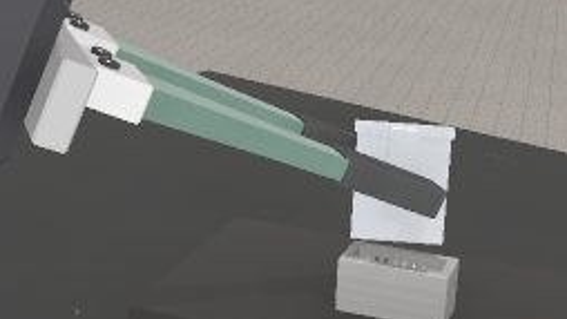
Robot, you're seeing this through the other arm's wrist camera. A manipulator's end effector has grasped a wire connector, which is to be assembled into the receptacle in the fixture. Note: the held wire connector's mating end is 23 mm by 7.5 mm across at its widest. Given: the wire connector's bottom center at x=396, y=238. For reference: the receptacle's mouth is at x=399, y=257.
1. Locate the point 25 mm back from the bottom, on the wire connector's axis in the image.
x=403, y=140
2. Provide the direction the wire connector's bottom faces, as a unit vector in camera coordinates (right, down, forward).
[-0.08, 0.97, 0.24]
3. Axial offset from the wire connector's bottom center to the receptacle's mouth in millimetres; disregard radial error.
4.5 mm
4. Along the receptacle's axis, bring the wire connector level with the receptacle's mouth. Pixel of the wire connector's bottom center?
x=395, y=254
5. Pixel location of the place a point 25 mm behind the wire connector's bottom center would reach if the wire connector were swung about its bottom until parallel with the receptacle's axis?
x=403, y=144
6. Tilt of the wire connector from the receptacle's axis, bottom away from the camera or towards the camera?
Towards
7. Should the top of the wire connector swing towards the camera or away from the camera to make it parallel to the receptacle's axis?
Towards
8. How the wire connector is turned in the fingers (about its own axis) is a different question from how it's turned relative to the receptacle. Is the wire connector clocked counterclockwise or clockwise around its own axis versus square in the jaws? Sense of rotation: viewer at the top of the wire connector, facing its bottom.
Clockwise
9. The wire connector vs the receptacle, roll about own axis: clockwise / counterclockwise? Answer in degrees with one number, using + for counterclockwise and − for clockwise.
15
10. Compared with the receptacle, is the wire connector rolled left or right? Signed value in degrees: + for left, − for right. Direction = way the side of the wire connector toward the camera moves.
-15
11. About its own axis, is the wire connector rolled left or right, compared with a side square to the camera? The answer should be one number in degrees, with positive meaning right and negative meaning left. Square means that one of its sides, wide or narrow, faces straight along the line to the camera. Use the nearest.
1
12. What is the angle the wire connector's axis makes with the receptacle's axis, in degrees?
9°
